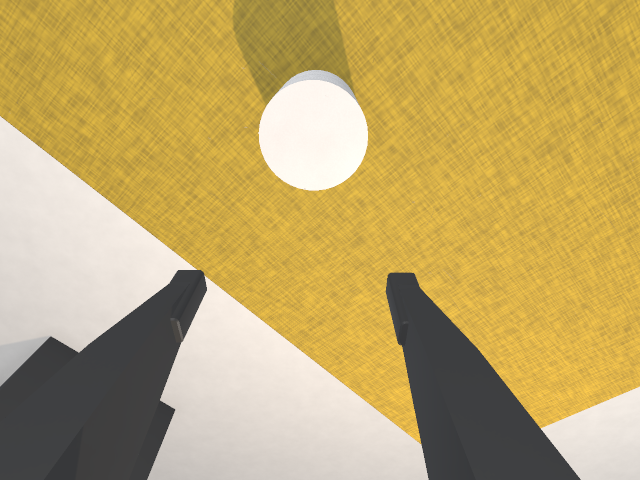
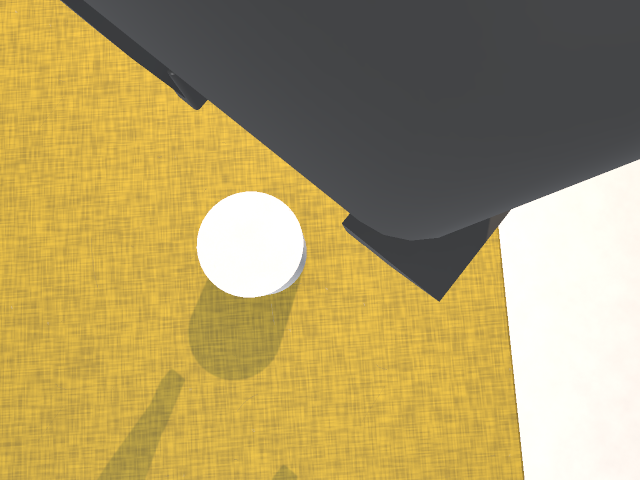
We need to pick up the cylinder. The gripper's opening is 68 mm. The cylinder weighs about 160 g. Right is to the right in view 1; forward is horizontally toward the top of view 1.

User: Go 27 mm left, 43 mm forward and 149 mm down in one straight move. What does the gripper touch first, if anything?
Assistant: The cylinder
